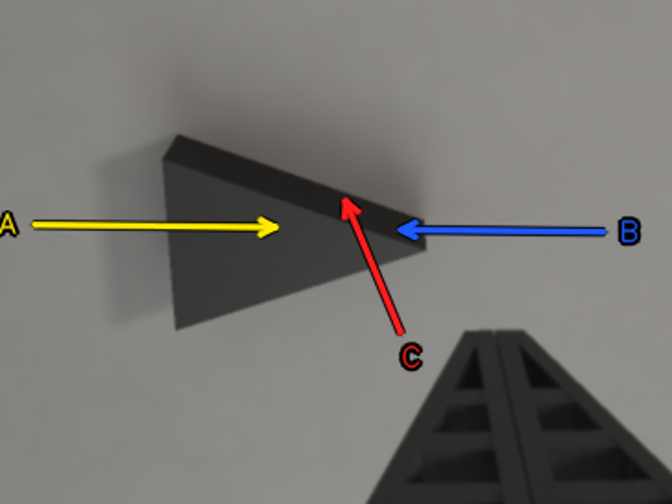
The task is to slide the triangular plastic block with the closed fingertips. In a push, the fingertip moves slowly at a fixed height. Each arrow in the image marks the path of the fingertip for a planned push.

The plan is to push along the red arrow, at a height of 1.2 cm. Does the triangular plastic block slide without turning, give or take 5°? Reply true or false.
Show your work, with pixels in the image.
The push goes from (400, 332) to (345, 201).
In the image, it goes mostly up.
The center of mass is at (259, 233). Projected to the push's height, it's at (257, 238).
The push's line passes right of the center of mass.
Pushing up, right of the center of mass, turns it counterclockwise.
Answer: false
